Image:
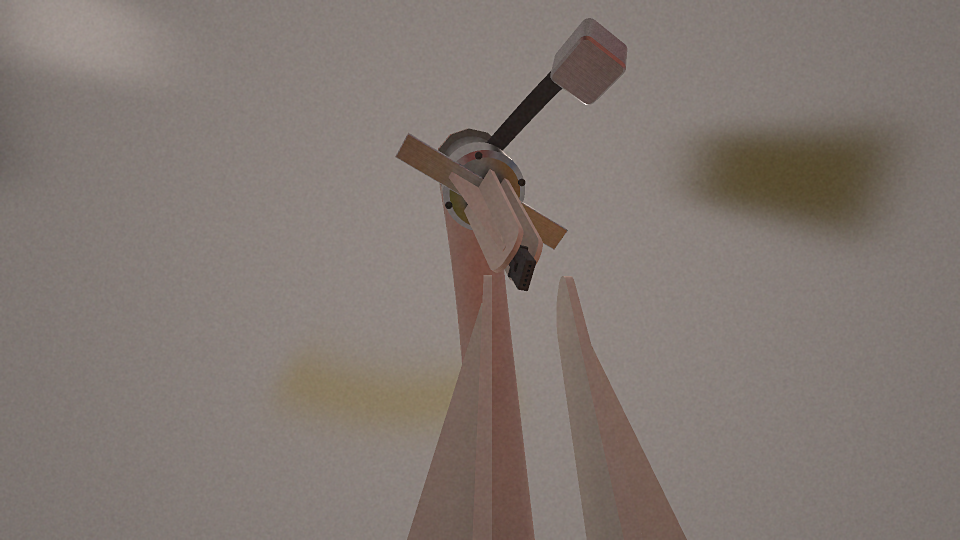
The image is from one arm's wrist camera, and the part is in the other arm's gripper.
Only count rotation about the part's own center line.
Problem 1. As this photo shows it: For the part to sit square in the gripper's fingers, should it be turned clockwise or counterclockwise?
clockwise
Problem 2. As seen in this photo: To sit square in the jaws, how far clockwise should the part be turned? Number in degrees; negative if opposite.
17.8
